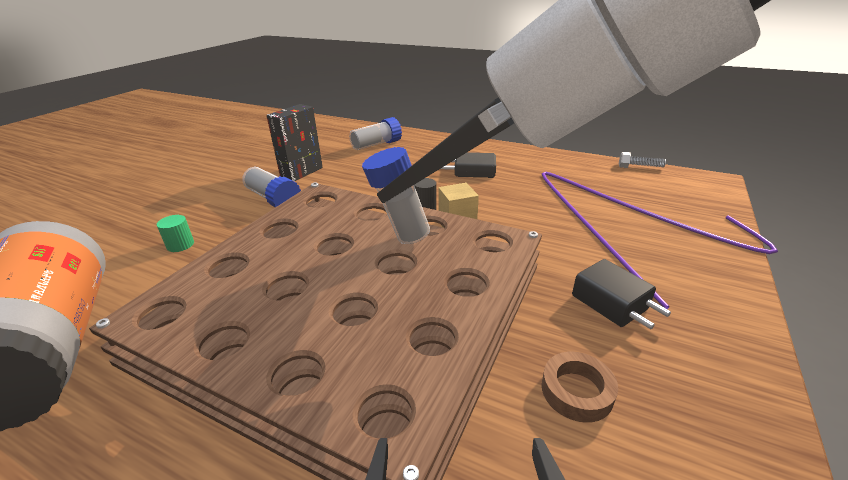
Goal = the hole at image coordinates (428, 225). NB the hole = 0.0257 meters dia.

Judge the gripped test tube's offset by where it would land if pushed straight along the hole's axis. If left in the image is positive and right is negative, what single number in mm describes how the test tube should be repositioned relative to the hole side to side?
-11.1 mm

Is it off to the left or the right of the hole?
left

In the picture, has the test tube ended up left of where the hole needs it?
Yes

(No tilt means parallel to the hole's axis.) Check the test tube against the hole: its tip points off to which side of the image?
Right

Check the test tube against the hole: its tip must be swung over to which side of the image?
Left

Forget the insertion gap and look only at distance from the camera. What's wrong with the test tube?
Too close to the camera.
